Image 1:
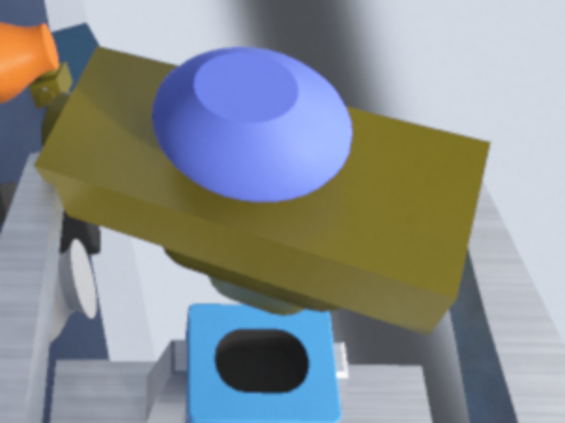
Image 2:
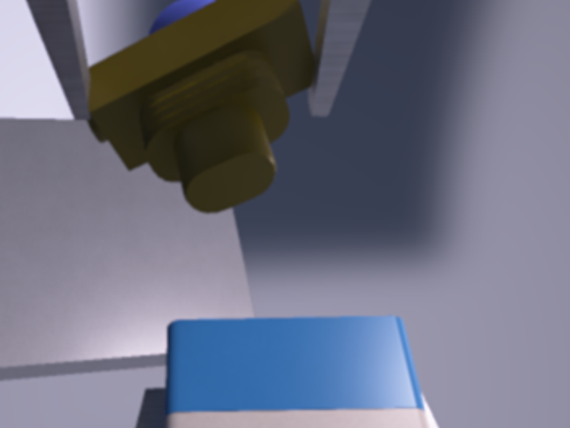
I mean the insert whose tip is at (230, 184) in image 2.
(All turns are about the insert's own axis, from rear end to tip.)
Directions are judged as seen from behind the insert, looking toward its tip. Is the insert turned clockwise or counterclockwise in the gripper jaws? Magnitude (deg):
21 deg clockwise
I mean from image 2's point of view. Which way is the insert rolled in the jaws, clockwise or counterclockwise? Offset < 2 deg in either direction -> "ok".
Counterclockwise
